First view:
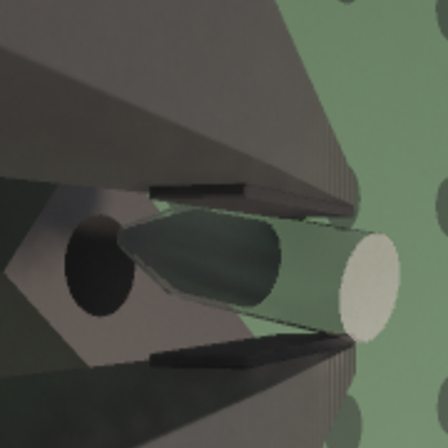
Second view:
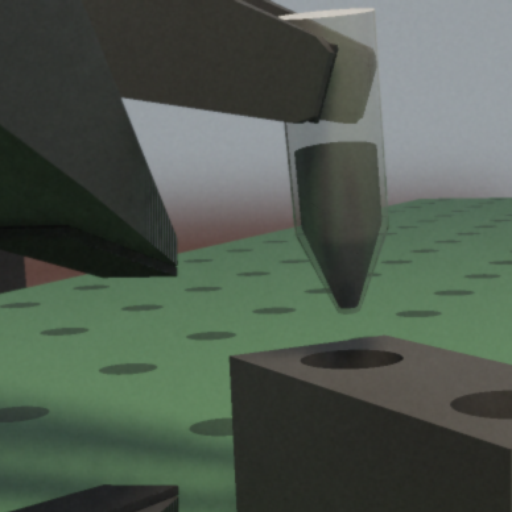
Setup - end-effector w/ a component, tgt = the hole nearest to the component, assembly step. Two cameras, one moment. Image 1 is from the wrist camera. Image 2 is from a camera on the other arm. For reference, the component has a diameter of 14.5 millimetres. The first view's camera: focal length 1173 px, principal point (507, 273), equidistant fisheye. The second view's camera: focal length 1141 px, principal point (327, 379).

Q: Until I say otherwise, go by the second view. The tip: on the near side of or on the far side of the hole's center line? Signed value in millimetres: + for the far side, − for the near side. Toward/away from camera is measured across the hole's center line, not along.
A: 4.6
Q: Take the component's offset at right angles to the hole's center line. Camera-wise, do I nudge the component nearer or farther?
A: nearer
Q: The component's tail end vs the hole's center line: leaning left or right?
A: left
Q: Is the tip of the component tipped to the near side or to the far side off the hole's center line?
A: far side
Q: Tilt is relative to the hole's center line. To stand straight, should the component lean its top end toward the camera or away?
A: away
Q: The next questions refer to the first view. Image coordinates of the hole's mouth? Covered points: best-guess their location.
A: (100, 265)
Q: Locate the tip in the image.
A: (124, 236)
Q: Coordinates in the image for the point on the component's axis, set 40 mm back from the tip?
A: (342, 282)
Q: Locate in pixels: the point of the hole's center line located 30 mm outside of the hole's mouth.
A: (251, 263)
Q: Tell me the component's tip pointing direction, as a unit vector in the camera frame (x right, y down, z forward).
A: [-0.89, -0.17, 0.41]
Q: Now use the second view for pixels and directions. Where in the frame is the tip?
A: (348, 310)
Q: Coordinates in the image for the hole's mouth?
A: (351, 358)
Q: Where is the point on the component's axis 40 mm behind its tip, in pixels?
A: (327, 46)
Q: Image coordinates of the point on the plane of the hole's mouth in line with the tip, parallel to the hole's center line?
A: (350, 353)
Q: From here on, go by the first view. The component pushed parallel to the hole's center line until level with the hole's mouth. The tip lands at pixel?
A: (93, 237)
